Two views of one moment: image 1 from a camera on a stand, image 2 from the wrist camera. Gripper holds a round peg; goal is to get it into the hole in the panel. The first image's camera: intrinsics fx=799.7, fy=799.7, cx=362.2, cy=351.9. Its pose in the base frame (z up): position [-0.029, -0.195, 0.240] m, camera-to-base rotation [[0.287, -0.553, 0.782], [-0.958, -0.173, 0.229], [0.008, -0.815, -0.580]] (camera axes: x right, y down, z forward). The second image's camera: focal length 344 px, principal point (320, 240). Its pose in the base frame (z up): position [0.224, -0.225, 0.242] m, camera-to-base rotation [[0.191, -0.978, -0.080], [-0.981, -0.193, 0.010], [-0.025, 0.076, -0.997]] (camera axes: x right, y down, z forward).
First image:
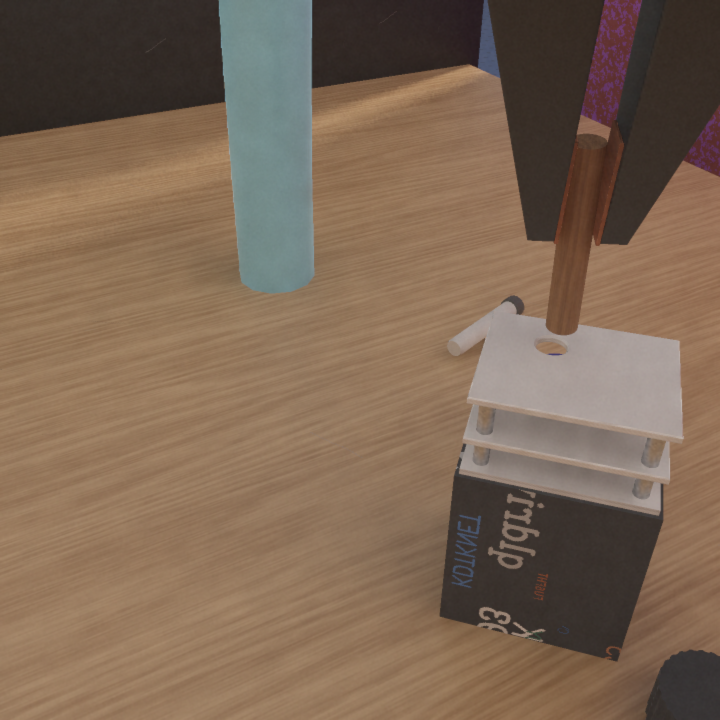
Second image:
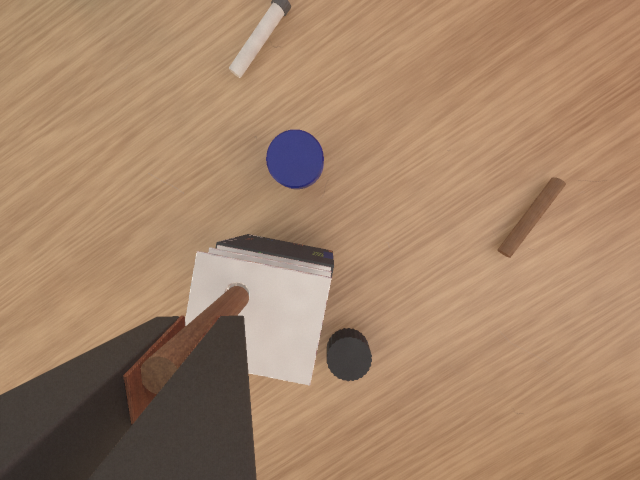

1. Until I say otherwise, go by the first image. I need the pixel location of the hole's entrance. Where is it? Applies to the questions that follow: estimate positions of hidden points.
(551, 345)

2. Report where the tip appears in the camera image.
(561, 325)

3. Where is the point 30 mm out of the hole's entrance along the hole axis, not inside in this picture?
(567, 260)

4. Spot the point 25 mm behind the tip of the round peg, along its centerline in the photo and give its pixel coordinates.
(571, 256)

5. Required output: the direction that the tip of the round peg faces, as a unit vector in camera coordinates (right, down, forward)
[0.04, 0.78, 0.63]

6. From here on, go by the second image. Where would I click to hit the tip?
(237, 297)

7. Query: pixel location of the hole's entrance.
(237, 294)

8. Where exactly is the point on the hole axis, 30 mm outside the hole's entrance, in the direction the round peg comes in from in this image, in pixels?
(213, 315)

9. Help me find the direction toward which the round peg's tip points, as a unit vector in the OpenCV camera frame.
[0.07, -0.14, 0.99]

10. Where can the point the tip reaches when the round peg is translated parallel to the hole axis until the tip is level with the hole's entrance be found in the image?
(241, 293)

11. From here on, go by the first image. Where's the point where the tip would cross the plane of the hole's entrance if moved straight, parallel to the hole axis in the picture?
(558, 344)

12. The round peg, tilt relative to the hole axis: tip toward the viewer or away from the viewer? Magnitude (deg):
Away, 4.2°

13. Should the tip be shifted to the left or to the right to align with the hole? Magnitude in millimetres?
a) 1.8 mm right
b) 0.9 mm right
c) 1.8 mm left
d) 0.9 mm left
c

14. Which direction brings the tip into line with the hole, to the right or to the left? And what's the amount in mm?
Left, 1.8 mm

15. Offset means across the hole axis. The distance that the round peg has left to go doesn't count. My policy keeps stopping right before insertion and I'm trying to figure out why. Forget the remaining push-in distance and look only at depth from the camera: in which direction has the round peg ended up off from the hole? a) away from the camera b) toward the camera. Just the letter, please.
a

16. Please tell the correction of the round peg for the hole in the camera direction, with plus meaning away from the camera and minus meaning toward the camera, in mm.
-0.9 mm

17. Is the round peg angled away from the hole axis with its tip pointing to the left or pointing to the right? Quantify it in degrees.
Right, 1.6°

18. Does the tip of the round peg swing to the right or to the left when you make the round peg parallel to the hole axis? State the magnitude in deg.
Left, 1.6°

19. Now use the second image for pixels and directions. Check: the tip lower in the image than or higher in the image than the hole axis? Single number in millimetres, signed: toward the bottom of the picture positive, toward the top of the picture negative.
-0.5
